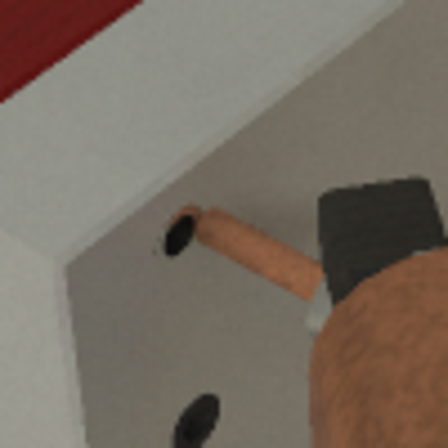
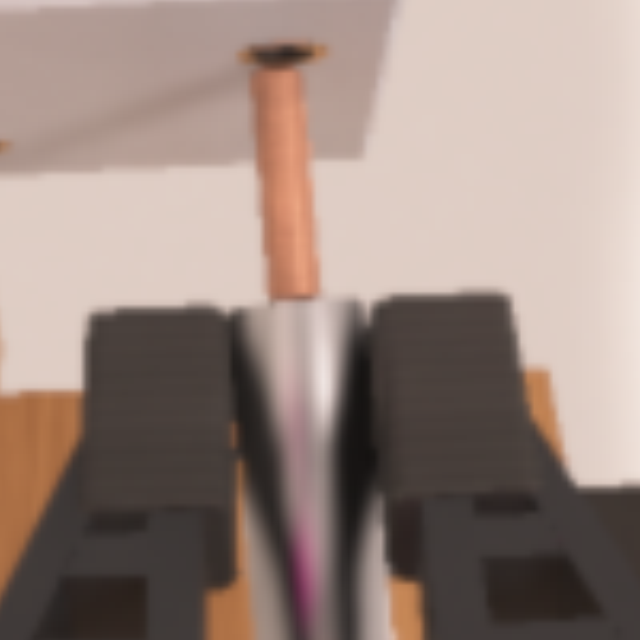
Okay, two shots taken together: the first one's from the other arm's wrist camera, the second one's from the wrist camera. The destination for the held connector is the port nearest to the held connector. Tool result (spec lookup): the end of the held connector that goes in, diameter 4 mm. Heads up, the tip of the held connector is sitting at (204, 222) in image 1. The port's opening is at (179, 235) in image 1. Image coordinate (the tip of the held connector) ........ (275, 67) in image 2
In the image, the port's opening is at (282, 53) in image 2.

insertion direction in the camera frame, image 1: [-0.75, -0.41, 0.51]
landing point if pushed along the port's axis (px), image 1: (202, 221)
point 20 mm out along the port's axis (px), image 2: (296, 326)
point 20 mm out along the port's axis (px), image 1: (331, 326)
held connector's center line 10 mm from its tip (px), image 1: (279, 263)
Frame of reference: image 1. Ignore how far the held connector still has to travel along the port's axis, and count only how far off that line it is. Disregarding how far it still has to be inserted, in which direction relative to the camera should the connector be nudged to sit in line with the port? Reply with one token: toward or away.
toward
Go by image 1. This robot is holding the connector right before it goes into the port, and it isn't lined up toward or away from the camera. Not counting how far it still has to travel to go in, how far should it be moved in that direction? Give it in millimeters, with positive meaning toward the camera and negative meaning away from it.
+2 mm
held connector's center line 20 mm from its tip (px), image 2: (297, 334)
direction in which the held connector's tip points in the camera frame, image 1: [-0.76, -0.38, 0.53]
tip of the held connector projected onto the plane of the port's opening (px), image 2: (275, 64)
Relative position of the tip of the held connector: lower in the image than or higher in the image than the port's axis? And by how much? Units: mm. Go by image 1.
2 mm higher
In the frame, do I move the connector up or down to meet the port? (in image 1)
down
